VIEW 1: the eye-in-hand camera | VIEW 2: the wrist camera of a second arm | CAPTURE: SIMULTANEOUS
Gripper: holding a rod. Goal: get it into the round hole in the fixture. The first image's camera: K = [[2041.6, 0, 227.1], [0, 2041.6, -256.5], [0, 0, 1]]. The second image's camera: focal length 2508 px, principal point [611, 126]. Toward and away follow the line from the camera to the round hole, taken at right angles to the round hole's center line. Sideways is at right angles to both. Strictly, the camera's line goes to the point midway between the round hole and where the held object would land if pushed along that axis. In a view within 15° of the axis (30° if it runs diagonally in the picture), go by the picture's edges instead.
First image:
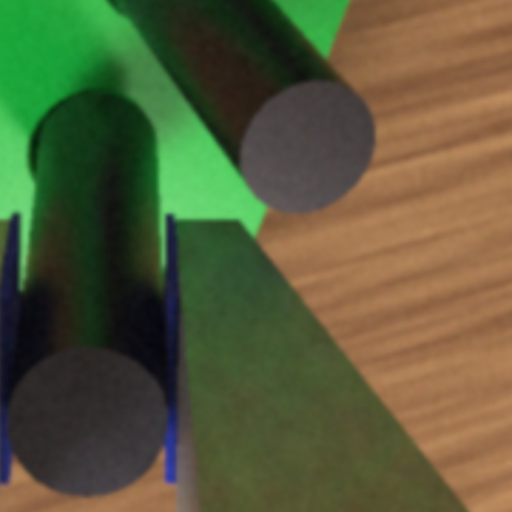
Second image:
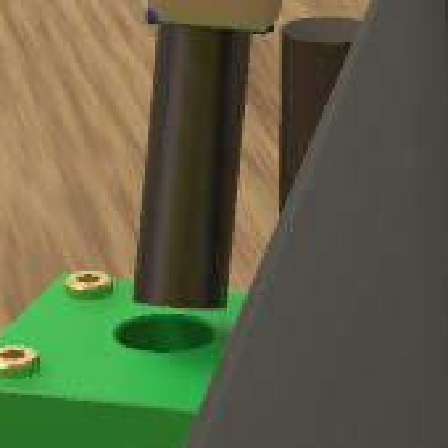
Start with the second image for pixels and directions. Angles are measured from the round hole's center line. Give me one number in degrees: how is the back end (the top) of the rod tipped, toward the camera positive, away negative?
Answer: -16°
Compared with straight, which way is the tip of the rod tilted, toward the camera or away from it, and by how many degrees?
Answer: Toward the camera, 16°
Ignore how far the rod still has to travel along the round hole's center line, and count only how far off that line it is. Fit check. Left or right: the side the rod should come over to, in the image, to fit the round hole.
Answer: Left
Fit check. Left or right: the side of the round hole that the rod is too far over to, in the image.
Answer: Right
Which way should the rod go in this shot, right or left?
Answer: It should go left.
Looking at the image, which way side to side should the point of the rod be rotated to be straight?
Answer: Right
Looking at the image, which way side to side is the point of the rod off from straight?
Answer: Left
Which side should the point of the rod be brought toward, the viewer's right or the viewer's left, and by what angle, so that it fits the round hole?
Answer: The viewer's right, 5°
